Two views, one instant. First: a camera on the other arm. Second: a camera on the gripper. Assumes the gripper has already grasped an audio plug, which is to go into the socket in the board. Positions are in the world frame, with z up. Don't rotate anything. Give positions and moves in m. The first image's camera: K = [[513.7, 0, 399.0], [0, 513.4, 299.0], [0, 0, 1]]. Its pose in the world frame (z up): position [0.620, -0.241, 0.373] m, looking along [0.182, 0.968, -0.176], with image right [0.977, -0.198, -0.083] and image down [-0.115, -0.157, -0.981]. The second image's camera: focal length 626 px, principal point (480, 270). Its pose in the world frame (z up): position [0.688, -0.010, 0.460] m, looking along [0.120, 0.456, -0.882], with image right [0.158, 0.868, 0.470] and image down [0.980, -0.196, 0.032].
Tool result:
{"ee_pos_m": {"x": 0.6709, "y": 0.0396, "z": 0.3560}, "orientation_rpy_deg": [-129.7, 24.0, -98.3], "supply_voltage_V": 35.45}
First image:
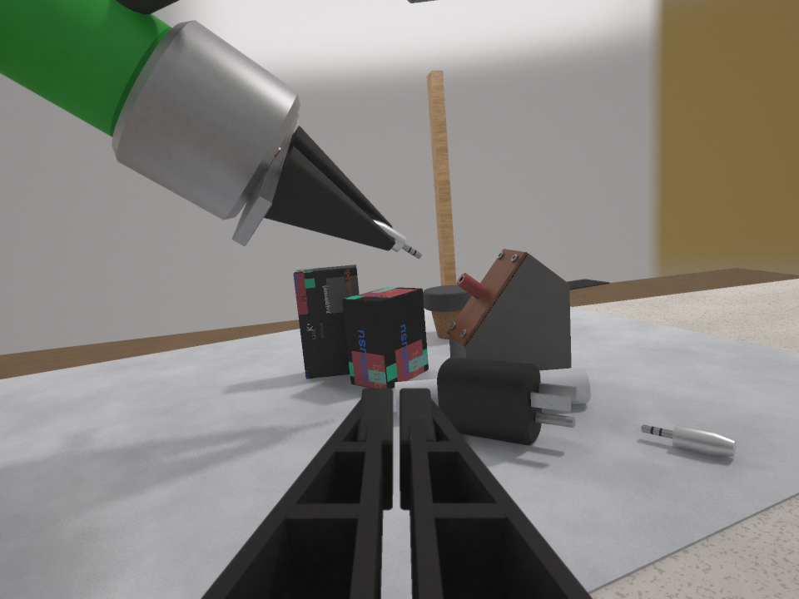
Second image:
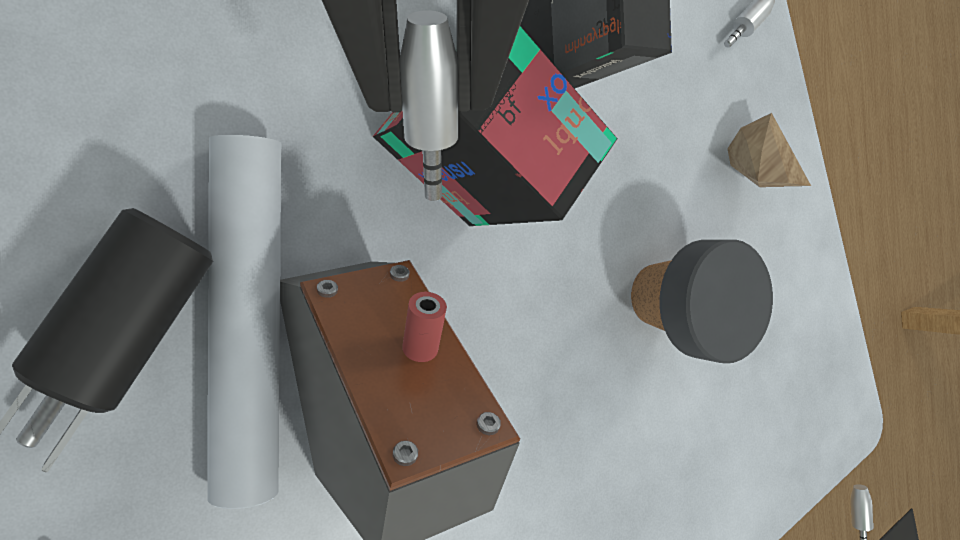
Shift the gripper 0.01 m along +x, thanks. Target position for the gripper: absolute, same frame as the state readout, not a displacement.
{"x": 0.6809, "y": 0.0396, "z": 0.3560}

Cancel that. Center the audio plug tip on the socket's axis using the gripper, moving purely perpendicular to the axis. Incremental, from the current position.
{"x": 0.0019, "y": 0.0012, "z": 0.0023}
